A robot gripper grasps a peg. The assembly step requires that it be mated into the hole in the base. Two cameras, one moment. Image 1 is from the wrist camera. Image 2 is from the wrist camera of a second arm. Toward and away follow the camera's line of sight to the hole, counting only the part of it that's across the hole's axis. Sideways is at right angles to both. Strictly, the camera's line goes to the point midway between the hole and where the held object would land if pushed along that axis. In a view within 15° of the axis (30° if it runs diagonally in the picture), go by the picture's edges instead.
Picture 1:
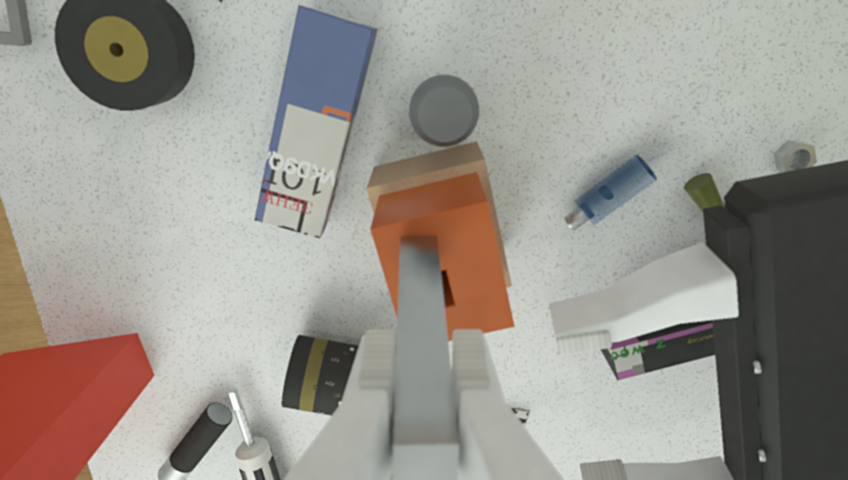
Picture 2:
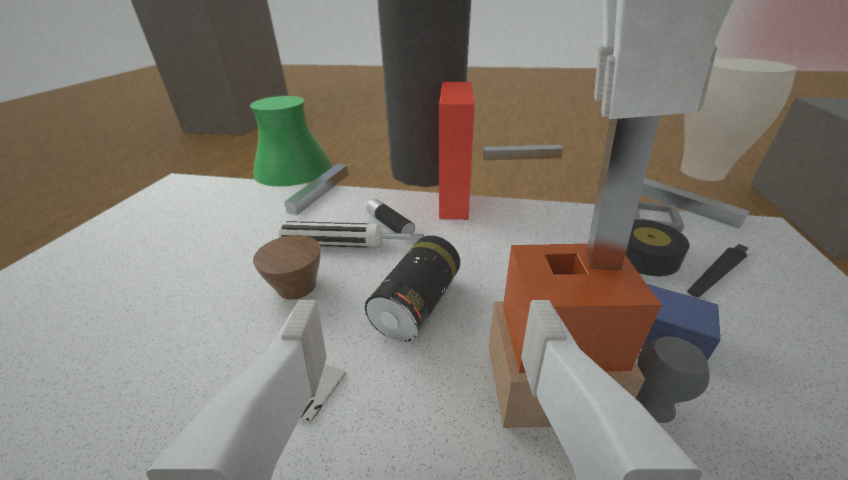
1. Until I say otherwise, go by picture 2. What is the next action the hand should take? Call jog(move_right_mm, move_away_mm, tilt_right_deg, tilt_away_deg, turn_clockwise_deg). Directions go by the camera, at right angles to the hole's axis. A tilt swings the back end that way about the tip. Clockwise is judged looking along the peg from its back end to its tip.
jog(-13.0, -7.3, 4, 2, -14)
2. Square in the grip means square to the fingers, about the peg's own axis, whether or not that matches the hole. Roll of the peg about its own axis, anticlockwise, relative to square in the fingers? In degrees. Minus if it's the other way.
0
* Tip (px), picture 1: [418, 252]
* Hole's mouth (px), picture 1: [431, 292]
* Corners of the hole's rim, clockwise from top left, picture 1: [406, 279], [446, 270], [455, 305], [416, 313]
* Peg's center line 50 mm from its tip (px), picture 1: [422, 348]
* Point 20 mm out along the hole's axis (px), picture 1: [432, 322]
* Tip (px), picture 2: [603, 260]
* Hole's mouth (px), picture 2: [565, 263]
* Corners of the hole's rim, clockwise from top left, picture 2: [545, 253], [576, 253], [587, 273], [554, 274]
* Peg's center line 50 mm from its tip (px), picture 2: [628, 139]
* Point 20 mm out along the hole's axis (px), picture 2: [576, 220]
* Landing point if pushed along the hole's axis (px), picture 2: [602, 261]
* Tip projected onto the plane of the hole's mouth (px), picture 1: [418, 251]
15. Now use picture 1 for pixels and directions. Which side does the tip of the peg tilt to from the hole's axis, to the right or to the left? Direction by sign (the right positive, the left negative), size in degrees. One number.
-1
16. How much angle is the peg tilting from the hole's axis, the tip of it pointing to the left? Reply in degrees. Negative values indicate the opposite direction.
+1
